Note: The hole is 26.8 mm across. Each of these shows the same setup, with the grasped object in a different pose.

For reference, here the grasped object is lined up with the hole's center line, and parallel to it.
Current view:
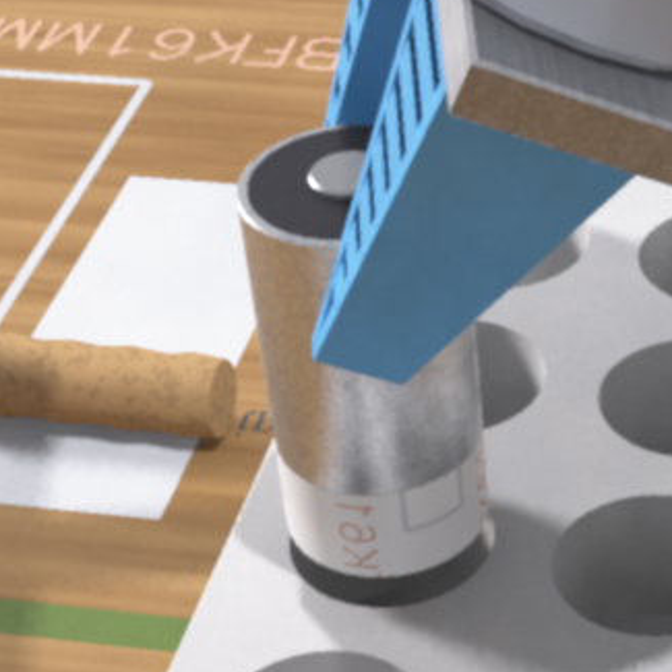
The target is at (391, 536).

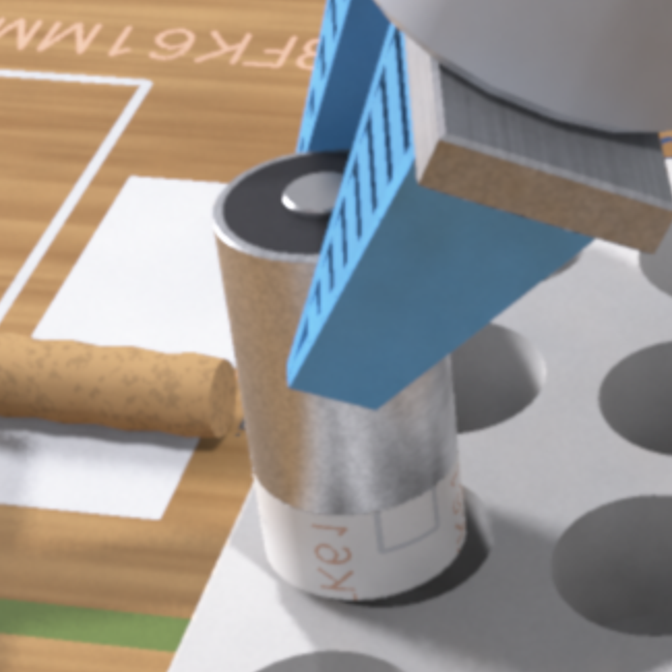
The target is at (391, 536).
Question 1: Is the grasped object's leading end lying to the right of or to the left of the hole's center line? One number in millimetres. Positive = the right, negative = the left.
-3.3

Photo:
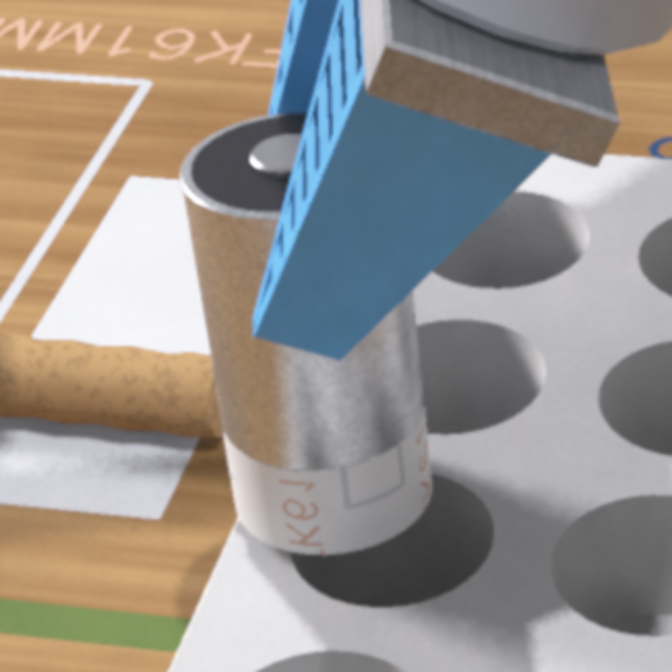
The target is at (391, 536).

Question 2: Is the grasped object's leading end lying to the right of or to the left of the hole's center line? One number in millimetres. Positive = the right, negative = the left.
-6.7

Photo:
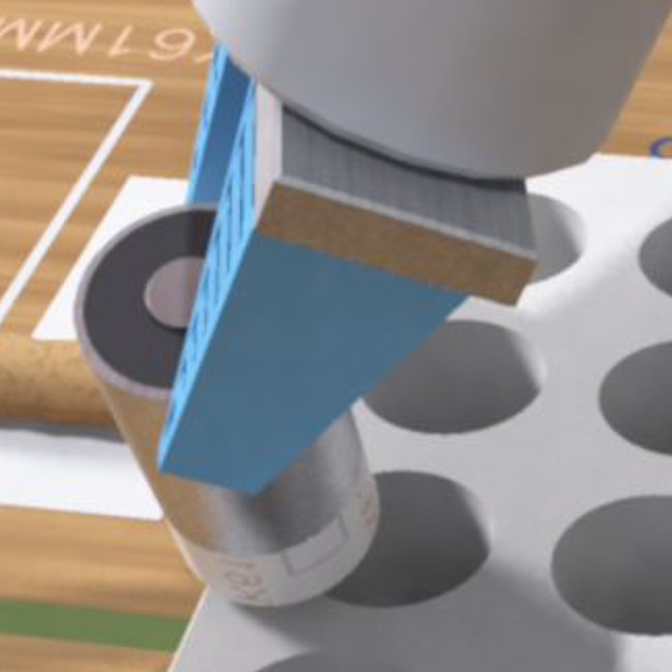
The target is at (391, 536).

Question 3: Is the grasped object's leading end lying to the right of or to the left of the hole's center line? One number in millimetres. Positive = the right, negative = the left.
-14.0

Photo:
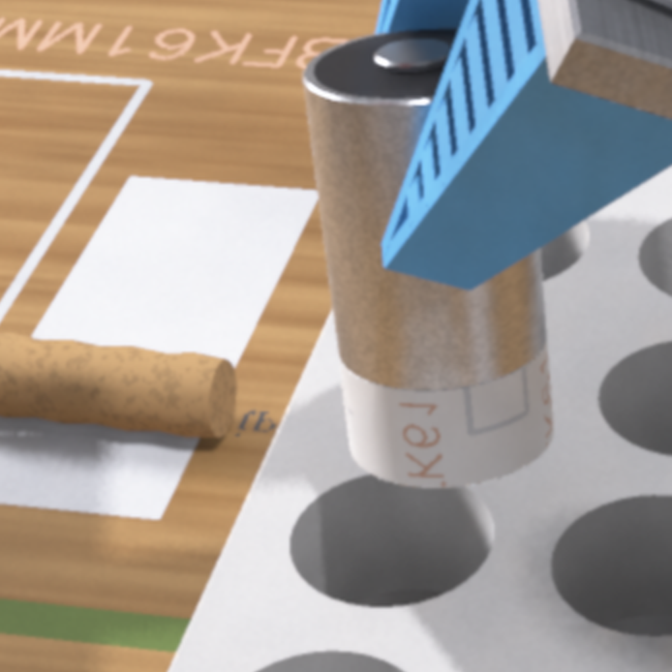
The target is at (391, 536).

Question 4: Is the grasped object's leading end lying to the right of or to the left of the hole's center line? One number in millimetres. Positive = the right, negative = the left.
9.1

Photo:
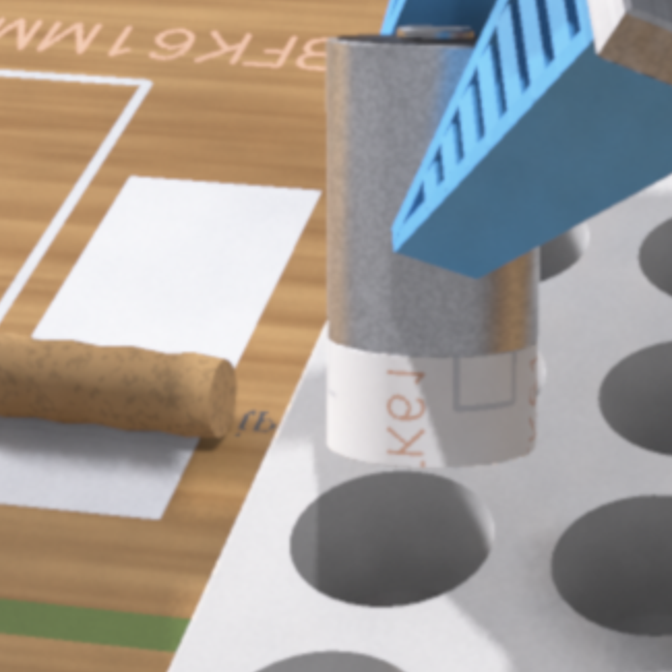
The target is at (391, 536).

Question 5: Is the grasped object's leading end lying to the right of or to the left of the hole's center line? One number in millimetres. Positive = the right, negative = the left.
6.4

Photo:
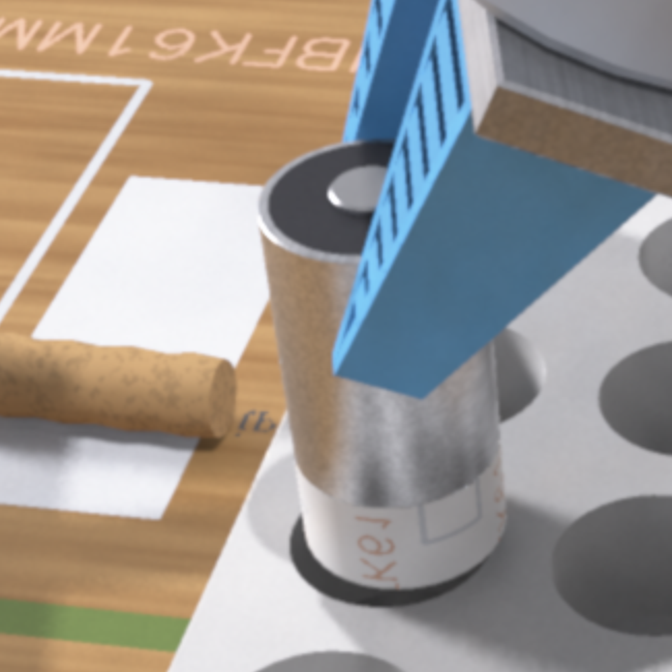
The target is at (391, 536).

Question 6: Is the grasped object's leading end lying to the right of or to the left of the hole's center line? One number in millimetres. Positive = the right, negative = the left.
2.1

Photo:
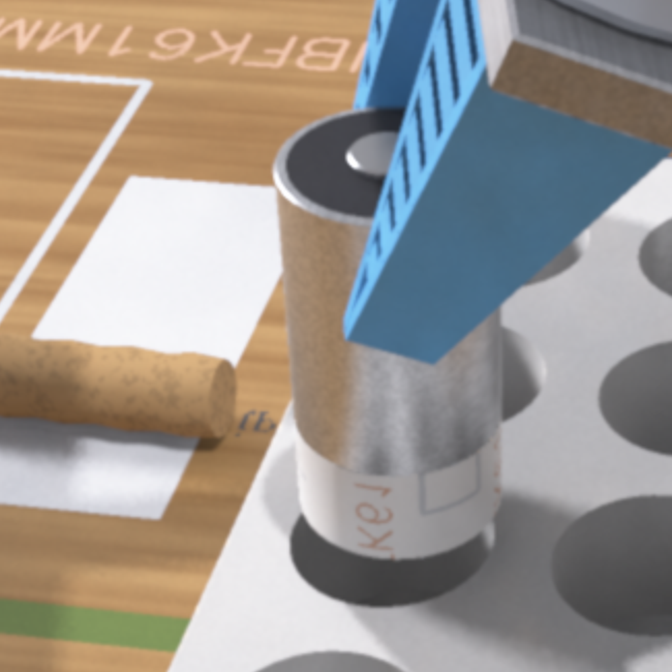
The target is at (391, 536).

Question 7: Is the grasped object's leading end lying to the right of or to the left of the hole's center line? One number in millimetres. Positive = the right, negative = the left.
1.9
